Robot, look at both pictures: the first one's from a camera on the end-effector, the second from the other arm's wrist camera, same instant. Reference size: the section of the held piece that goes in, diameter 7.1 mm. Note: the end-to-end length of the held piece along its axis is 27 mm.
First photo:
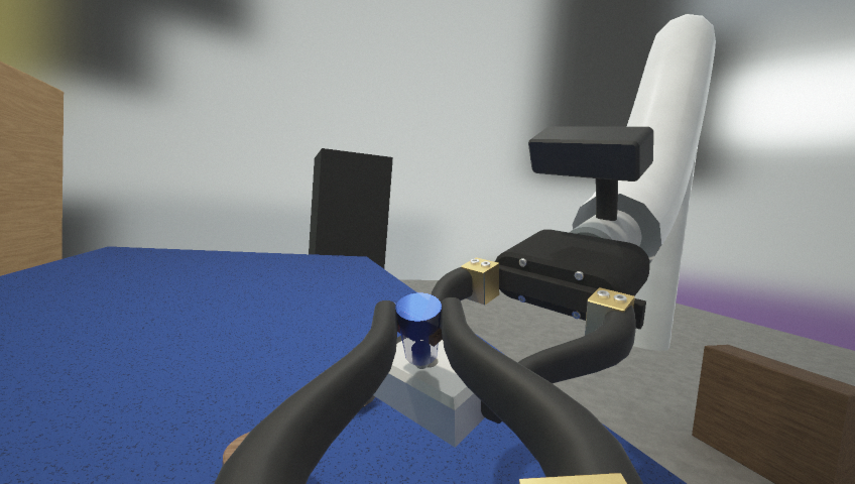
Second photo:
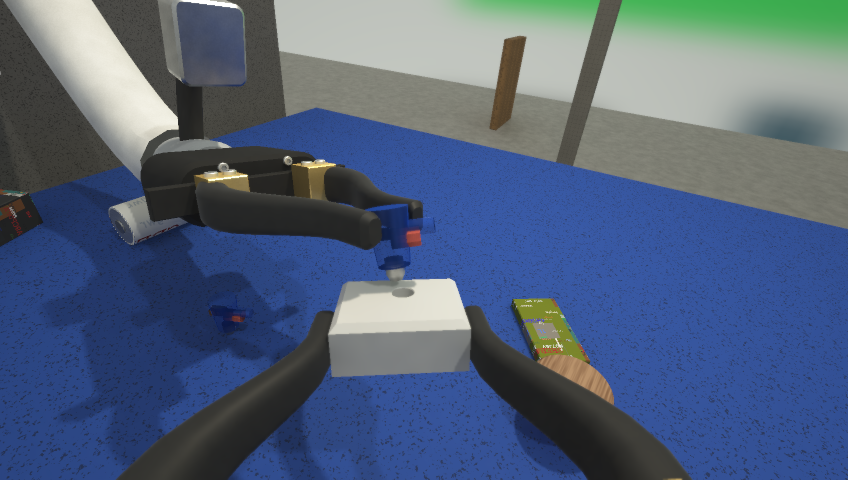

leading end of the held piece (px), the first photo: (421, 364)
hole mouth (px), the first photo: (427, 361)
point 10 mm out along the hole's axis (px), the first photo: (427, 338)
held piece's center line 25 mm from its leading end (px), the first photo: (418, 311)
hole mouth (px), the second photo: (402, 292)
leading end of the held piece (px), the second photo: (396, 279)
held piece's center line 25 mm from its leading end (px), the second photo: (387, 213)
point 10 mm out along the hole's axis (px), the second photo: (402, 266)
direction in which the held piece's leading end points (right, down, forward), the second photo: [0.13, 0.97, 0.19]
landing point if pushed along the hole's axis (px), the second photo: (396, 285)
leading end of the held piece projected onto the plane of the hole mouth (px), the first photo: (422, 370)
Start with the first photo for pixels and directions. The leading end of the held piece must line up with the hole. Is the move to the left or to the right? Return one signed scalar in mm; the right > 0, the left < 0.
2.3
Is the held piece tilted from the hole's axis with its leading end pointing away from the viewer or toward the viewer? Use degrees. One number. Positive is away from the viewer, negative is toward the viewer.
10.5
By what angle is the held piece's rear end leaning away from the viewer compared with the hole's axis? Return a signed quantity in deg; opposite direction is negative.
-10.5
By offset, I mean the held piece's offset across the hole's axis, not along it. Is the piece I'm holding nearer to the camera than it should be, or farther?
It's nearer than it should be.
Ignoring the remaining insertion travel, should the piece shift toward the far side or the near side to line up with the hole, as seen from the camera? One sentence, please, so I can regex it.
It should shift toward the far side.
